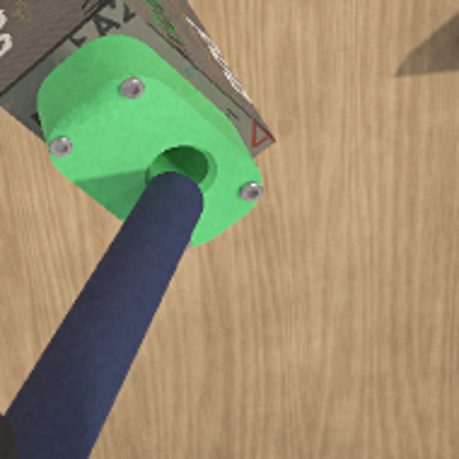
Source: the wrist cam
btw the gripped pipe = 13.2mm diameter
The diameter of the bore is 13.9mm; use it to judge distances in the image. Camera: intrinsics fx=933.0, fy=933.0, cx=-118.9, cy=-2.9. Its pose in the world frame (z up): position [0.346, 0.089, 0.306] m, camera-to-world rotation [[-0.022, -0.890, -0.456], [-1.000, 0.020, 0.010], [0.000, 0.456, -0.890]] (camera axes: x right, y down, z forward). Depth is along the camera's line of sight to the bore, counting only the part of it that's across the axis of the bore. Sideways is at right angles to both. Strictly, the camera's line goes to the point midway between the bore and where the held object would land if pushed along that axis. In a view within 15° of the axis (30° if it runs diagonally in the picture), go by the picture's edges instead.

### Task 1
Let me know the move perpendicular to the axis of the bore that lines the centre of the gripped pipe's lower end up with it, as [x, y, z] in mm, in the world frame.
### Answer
[2.0, -3.0, 0.0]
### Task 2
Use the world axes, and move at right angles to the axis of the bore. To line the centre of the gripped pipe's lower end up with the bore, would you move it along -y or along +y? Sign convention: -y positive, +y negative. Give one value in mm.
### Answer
3.0
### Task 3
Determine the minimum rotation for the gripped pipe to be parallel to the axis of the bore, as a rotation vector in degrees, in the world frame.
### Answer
[29, -12, 0]
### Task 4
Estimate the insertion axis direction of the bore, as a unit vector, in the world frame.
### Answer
[0.00, 0.00, -1.00]
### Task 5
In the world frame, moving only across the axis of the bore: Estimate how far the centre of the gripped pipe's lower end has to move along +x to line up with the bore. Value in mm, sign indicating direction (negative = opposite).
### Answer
2.0
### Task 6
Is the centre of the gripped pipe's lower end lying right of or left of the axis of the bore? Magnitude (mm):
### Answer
Left, 3.6 mm
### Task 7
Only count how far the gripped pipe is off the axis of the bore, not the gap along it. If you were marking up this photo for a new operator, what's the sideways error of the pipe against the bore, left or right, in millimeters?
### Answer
Left, 3.6 mm
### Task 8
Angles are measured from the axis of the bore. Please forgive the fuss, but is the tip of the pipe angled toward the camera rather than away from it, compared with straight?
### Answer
No
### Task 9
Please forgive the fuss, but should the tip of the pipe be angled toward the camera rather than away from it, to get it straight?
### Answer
Yes
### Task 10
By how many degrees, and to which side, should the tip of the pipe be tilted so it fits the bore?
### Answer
20° to the left
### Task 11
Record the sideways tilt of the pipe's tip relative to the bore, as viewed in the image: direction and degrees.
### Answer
Right, 20°
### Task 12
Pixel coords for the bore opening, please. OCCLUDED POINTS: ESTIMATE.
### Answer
(180, 174)
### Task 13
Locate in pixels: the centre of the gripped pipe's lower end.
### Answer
(174, 198)
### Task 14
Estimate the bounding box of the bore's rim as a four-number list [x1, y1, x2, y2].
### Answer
[151, 150, 210, 197]
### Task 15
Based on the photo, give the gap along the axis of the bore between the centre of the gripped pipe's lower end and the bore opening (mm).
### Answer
6.3 mm
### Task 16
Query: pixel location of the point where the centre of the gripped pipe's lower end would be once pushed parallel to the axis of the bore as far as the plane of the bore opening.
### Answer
(166, 181)
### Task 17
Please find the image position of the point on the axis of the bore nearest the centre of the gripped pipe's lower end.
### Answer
(188, 191)
